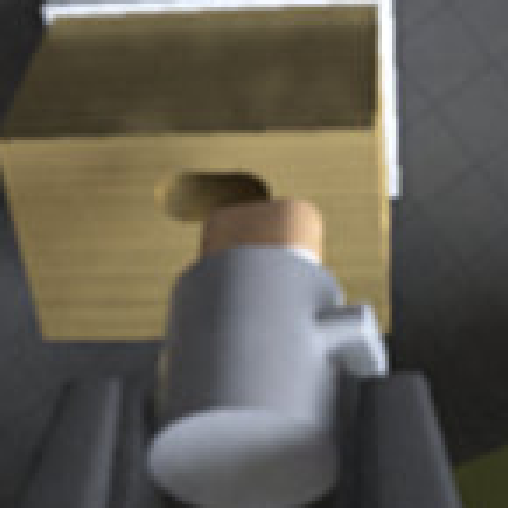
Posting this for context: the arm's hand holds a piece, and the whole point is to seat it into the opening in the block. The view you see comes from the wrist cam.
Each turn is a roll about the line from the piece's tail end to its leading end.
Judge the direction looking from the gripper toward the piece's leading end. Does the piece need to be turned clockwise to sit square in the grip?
Yes
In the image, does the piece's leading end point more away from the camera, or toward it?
Away
